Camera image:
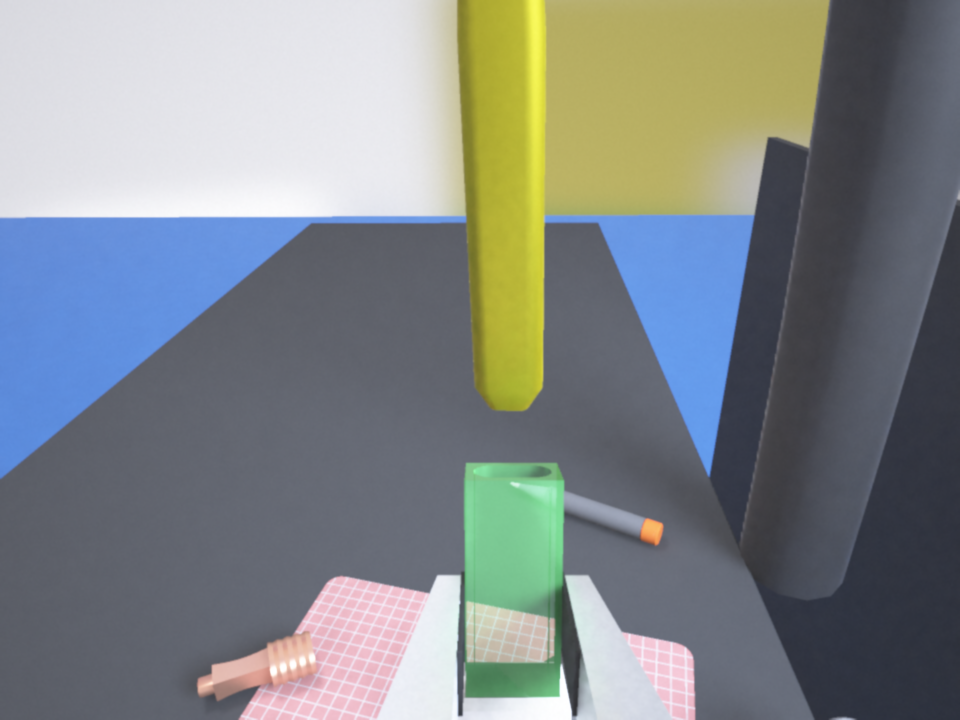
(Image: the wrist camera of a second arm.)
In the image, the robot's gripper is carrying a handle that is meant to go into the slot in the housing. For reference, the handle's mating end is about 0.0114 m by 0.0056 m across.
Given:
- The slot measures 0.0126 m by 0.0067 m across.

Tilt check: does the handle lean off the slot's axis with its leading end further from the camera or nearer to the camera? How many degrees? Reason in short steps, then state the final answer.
If it were straight, the handle would be seen about 79° from end-on
It's seen about 57° from end-on
Its back end leans 79 - 57 = 22° nearer to the camera, so its leading end points further from the camera
So: 22 degrees further
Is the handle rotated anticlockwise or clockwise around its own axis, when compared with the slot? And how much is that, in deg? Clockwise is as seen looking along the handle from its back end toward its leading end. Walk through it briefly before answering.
Across its leading end, its midline runs from x=488, y=404 to x=528, y=405
Matched to the slot, that would run from x=488, y=406 to x=528, y=404
So it's rolled about 6° clockwise
So: 6 degrees clockwise
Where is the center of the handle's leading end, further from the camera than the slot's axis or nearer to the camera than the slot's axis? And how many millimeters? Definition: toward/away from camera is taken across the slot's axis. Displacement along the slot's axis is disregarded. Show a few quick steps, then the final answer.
Leading end at x=508, y=405, slot at x=512, y=471
Gap along the axis ≈ 9.6 mm
Pushed straight in, it lands at x=508, y=460
Its miss has a component of 10.7 px further from the camera
Scale that way ≈ 1.72 px/mm
Offset = 10.7 / 1.72 = 6.2 mm
So: 6.2 mm further
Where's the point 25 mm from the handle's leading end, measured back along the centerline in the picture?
x=505, y=265
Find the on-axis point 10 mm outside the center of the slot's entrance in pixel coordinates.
x=513, y=410
